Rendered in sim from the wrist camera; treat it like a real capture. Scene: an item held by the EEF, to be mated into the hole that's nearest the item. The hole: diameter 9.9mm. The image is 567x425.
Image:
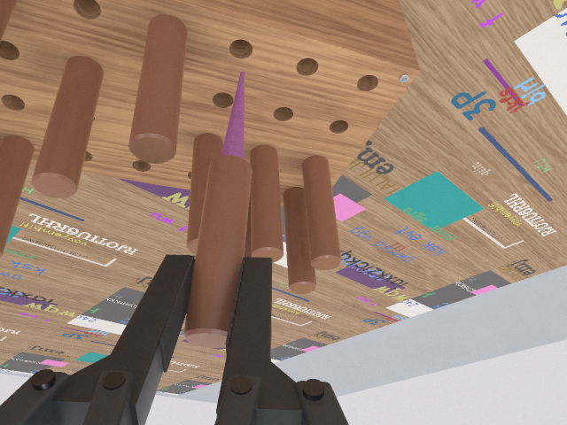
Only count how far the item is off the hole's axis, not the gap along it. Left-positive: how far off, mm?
-1 mm
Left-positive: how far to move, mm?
1 mm
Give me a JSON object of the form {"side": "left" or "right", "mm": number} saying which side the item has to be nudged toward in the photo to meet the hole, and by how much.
{"side": "left", "mm": 1}
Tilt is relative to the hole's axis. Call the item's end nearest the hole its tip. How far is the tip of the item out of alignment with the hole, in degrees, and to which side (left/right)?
5.0 degrees, right
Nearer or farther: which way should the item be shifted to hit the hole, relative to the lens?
Nearer
